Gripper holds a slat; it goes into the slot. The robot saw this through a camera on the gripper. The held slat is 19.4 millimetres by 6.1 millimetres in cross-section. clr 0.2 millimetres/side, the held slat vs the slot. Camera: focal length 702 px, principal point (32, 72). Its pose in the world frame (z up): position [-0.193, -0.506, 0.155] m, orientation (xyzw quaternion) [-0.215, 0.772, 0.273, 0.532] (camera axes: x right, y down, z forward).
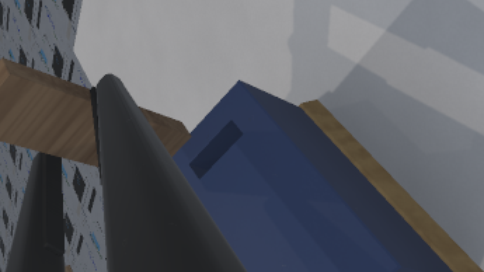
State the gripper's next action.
Move the slat 0.0051 m up in the image and 0.0060 m toward the camera. Then slide it straight in.
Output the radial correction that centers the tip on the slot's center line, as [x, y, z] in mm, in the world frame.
[-2.5, -6.2, -4.2]
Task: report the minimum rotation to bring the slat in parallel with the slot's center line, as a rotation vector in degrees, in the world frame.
[0, 0, 0]
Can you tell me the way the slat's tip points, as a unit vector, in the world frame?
[0.00, 0.56, -0.83]
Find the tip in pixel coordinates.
(165, 151)
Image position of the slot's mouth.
(215, 149)
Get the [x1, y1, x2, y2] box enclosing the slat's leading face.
[140, 121, 192, 180]
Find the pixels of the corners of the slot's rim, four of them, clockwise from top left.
(231, 119), (243, 134), (199, 179), (188, 164)
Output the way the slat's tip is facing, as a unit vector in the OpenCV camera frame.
[0.75, 0.27, 0.60]
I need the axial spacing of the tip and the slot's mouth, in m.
0.0141
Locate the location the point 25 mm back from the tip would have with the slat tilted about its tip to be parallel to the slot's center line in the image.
(107, 133)
